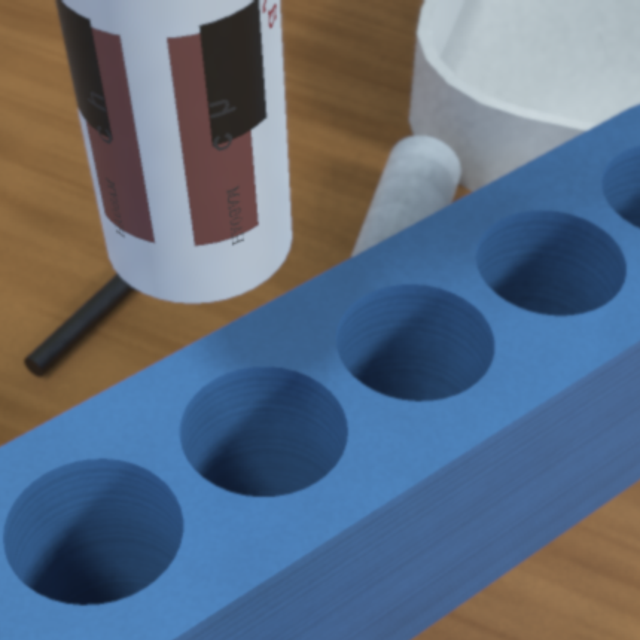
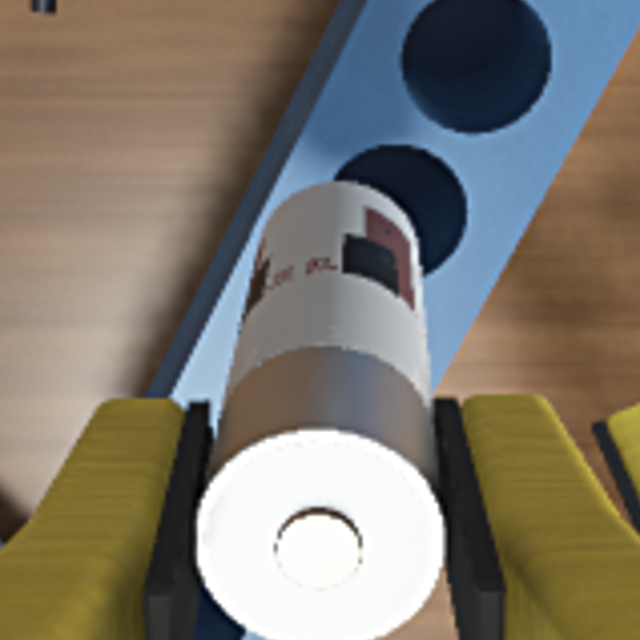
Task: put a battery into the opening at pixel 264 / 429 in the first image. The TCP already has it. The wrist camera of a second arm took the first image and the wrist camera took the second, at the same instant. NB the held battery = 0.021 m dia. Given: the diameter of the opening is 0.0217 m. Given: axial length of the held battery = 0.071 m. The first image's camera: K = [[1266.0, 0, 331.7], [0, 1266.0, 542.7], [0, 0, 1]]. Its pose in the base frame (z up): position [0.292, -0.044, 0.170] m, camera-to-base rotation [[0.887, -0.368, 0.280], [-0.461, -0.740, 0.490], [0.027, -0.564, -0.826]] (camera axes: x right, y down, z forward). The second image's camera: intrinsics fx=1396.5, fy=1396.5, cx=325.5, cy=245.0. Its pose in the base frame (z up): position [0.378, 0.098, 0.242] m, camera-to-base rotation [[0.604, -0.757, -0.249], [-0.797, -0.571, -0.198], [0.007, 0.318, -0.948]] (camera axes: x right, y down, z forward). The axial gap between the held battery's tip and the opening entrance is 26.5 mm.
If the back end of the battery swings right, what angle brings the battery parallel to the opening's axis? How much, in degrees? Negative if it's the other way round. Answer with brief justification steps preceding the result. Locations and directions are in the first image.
Tip at (199, 239)
20 mm back along its center line: (180, 88)
If it were straight, that would be at (188, 88)
The difference has a component of 8.0 px left
At about 9.94 px/mm, that's 8.0 / 9.94 = 0.8 mm
Its back end leans asin(0.8 / 20) = 2° that way, so its tip points right
So: +2
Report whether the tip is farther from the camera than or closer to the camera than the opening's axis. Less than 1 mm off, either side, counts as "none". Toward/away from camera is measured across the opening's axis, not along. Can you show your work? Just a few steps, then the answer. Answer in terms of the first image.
The first image: tip at (199, 239), opening at (264, 429)
The second image: tip at (337, 257), opening at (395, 214)
Let g be the gap along the axis, d the offset away from the first image's camera, and s the offset to the right in the first image
s ≈ -6.5 mm
In the first image it looks 21.7 mm out along the axis: 0.64 g + 0.77 d + 0.02 s = 21.7
In the second image it looks 4.2 mm out along the axis: 0.3 g - 0.9 d - 0.31 s = 4.2
Solving: g = 26.4 mm, d = 6.4 mm
So: Farther
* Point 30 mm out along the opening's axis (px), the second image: (407, 284)
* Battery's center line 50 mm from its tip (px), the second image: (326, 433)
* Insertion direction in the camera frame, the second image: [-0.01, -0.32, 0.95]
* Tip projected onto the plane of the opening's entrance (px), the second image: (335, 199)
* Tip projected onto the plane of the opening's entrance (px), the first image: (211, 393)
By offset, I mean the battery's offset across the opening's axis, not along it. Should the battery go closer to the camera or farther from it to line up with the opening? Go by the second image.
Farther
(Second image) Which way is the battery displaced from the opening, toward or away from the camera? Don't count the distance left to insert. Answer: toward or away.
toward
